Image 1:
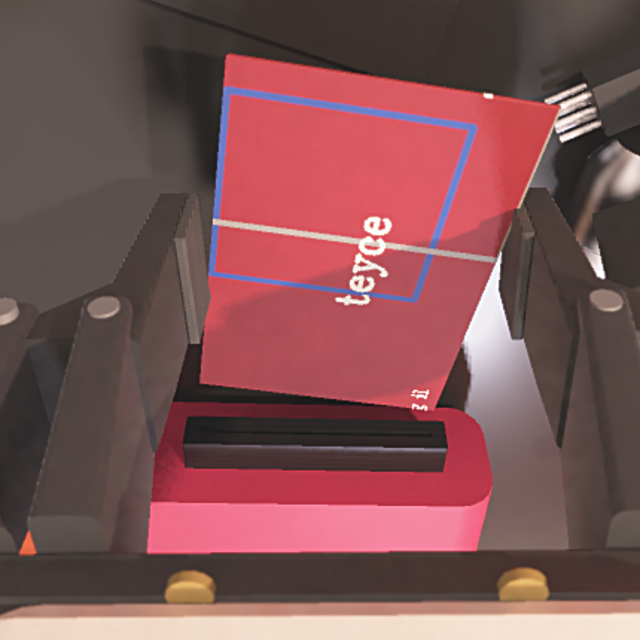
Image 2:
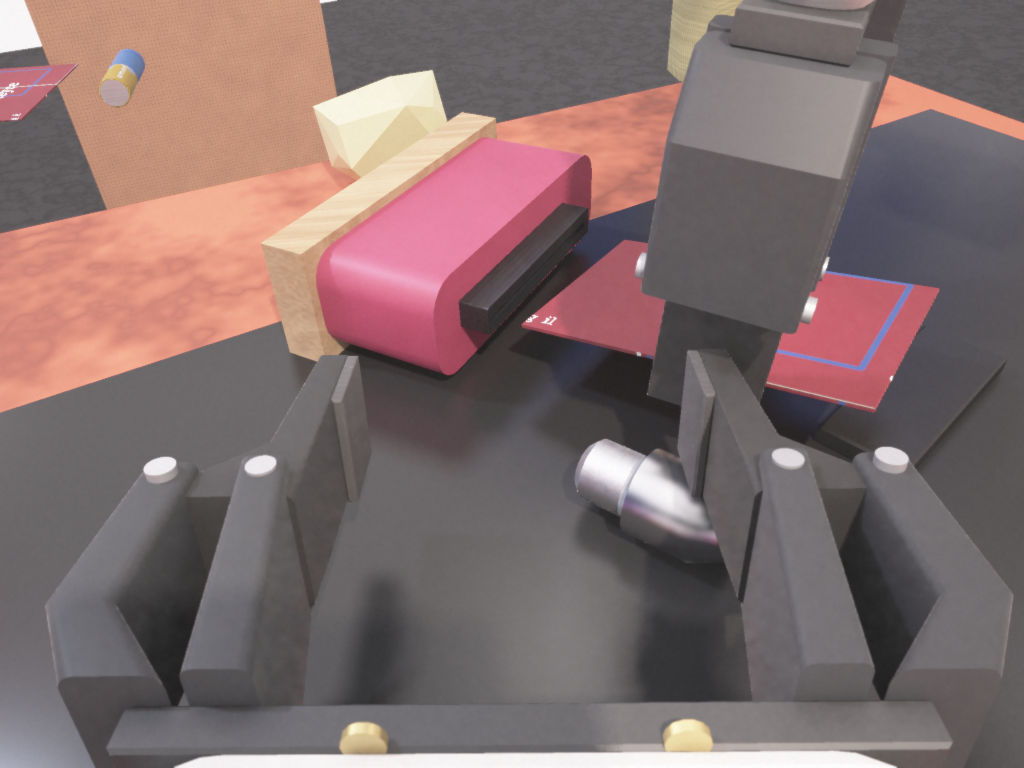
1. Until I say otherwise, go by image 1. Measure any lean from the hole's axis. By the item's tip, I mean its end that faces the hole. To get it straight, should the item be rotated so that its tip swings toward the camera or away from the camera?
Toward the camera

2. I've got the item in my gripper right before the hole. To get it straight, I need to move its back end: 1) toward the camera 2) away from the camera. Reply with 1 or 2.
2

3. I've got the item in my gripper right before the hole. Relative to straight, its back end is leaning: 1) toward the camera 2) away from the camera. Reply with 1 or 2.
1

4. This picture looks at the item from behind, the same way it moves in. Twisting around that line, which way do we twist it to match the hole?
Counterclockwise.

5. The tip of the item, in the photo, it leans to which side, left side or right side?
left

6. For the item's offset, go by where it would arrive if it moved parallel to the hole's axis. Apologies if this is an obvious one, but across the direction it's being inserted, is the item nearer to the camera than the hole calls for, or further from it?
further
